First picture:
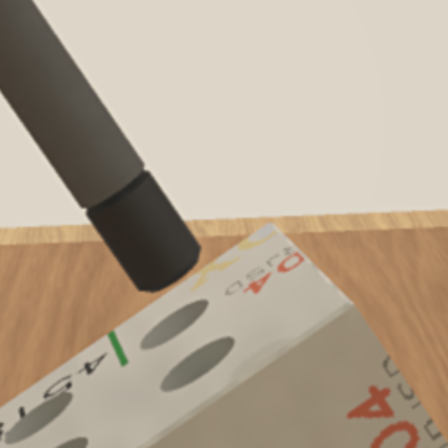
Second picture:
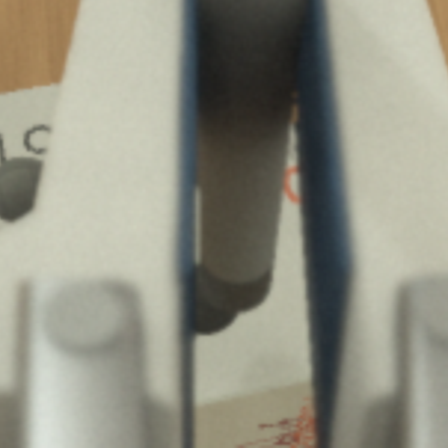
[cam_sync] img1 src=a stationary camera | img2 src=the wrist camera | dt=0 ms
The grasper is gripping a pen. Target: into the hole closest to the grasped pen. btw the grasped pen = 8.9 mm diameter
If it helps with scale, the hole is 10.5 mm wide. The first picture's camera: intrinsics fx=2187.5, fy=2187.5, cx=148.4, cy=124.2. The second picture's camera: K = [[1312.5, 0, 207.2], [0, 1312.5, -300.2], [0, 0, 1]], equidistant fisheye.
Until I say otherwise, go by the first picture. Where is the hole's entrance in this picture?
(197, 364)
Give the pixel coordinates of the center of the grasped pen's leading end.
(173, 274)
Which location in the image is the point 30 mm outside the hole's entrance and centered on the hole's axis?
(53, 156)
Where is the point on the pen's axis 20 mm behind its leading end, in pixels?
(76, 133)
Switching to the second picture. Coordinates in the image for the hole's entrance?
(202, 299)
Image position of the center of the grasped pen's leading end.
(235, 283)
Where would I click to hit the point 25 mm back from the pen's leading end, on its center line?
(239, 207)
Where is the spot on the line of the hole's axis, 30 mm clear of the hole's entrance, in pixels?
(201, 214)
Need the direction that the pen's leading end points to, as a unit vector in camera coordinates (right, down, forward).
[0.00, 0.71, 0.71]
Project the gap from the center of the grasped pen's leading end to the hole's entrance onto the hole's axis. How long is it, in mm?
11.1 mm
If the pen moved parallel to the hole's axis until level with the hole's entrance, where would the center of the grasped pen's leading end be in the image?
(234, 310)
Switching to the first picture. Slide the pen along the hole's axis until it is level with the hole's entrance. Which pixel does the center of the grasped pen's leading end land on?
(226, 351)
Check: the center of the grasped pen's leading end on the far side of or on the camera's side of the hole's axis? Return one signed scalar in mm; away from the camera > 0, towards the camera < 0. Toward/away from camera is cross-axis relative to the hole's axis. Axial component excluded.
-2.6
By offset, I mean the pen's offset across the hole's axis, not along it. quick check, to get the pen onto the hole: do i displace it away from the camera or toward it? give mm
away from the camera, 2.6 mm
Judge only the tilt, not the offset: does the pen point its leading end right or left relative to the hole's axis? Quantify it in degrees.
0 degrees
